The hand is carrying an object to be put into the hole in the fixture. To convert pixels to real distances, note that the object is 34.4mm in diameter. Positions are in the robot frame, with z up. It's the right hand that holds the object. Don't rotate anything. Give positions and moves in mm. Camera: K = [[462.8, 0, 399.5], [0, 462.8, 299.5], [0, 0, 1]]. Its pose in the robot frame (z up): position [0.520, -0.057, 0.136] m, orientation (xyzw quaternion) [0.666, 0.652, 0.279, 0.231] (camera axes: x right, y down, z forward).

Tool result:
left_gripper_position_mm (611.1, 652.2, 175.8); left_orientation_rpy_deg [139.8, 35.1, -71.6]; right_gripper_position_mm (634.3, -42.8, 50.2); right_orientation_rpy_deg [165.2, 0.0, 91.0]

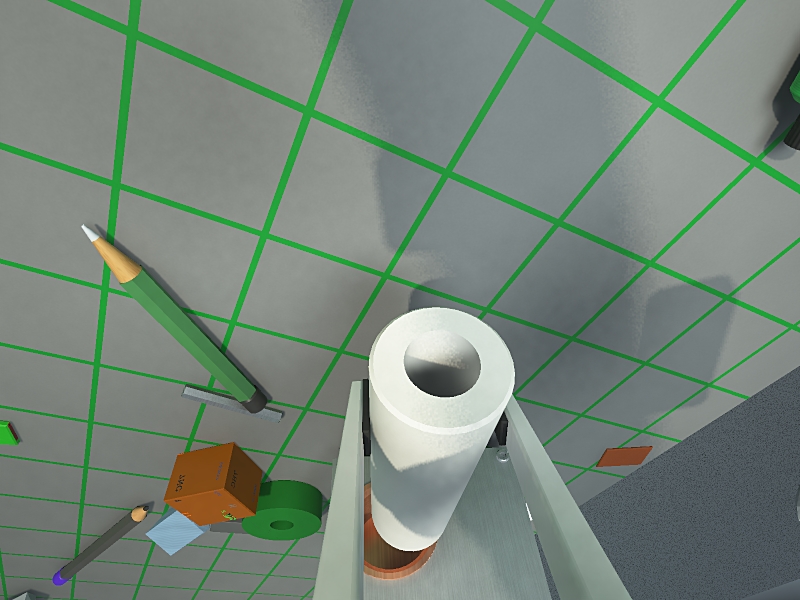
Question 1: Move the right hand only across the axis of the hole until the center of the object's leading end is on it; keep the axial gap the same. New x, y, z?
(634.5, -52.2, 50.5)
